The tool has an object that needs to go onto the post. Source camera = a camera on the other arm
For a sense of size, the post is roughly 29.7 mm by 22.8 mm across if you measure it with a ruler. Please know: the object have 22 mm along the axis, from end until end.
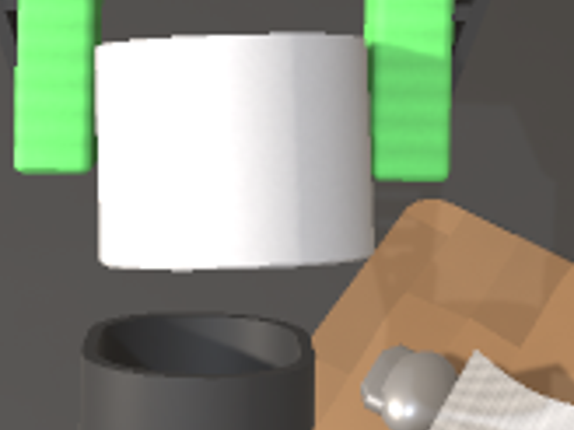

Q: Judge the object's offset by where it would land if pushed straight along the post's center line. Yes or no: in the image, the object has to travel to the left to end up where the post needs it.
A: Yes

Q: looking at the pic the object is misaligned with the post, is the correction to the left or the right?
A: to the left

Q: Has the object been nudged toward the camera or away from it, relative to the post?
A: Away from it

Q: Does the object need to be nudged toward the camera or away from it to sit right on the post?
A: Toward it

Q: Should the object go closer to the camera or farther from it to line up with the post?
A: Closer

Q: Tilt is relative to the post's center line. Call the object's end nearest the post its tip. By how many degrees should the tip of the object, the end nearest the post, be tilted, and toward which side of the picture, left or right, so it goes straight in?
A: 3° to the left

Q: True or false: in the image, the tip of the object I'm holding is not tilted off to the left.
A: True

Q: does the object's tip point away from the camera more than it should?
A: no
